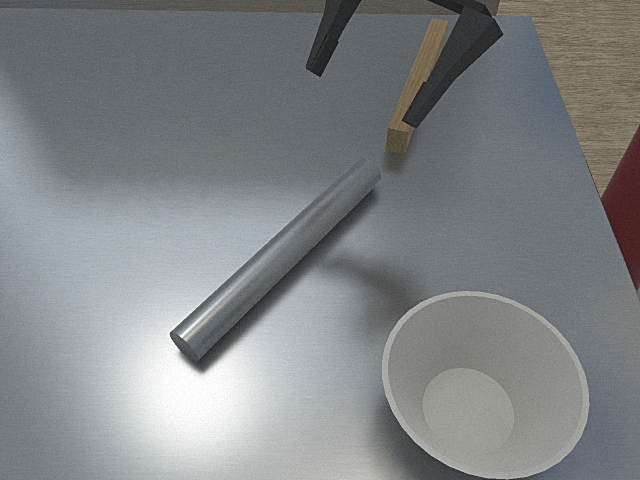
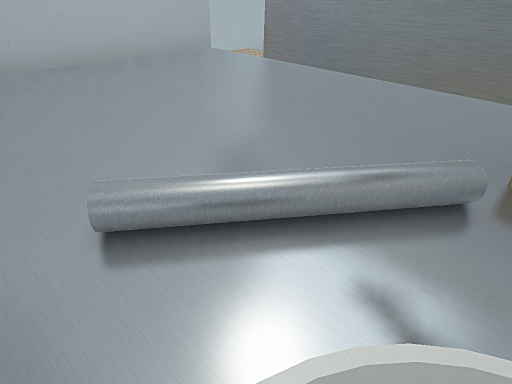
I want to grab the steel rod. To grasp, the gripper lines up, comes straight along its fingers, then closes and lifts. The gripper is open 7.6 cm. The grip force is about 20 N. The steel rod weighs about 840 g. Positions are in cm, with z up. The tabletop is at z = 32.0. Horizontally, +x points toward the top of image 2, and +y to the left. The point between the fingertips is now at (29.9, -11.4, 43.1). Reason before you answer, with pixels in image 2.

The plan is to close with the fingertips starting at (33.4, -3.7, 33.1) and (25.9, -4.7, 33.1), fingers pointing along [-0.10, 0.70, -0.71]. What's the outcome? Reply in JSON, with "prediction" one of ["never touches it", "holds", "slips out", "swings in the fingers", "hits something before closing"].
Open fingertips: (280, 164) and (314, 243)
Their height above the table: 1.1 cm
Way in: clear.
The fingers overlap it by 2.8 cm from their tips.
Width at the pads: 2.5 cm
Once gripped, the pads press on it head-on.
Weight: about 840 g
Center of mass: (299, 192)
The pads can hold that.
Answer: {"prediction": "holds"}
